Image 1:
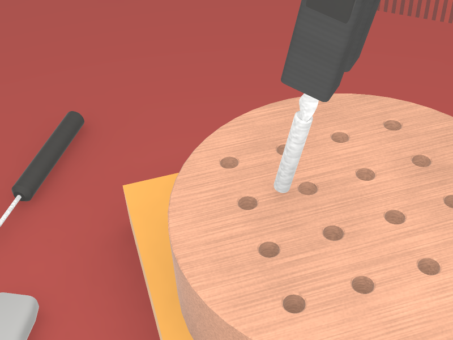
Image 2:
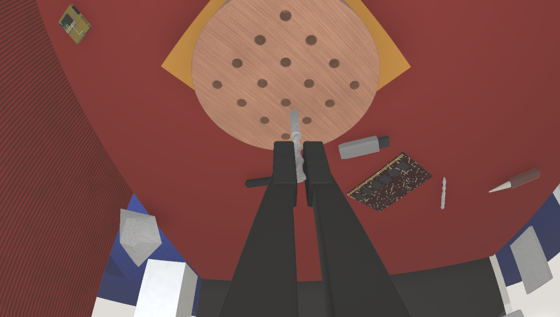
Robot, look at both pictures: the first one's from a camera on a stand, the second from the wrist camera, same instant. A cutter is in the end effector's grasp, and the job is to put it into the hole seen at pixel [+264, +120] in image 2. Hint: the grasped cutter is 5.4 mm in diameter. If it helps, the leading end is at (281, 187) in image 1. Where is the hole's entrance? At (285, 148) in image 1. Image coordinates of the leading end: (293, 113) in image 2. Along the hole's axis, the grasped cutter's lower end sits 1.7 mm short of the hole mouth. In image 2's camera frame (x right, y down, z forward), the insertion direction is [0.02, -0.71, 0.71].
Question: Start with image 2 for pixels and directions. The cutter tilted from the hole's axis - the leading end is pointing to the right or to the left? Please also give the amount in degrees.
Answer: 1 deg left
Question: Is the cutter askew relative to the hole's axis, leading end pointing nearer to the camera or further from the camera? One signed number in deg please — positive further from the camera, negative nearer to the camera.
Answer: 12
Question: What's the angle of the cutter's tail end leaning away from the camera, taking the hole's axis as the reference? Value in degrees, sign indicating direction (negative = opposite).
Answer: -12
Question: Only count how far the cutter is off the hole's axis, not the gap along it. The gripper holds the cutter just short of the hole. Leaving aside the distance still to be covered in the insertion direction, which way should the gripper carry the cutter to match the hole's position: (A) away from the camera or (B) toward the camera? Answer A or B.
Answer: A
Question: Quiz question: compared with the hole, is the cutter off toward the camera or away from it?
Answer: Toward it
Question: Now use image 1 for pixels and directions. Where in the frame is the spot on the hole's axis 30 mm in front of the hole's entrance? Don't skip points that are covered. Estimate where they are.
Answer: (287, 77)
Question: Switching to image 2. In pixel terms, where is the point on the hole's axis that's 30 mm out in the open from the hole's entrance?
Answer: (261, 150)
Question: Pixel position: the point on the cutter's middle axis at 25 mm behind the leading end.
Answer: (295, 130)
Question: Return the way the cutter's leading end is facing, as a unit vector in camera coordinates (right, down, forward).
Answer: [0.00, -0.54, 0.84]
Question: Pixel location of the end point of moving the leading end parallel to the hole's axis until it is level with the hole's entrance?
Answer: (293, 111)
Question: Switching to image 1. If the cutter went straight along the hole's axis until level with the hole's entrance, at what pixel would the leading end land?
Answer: (281, 191)
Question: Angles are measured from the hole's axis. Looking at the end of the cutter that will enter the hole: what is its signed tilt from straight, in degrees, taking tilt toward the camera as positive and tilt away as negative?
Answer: -6°
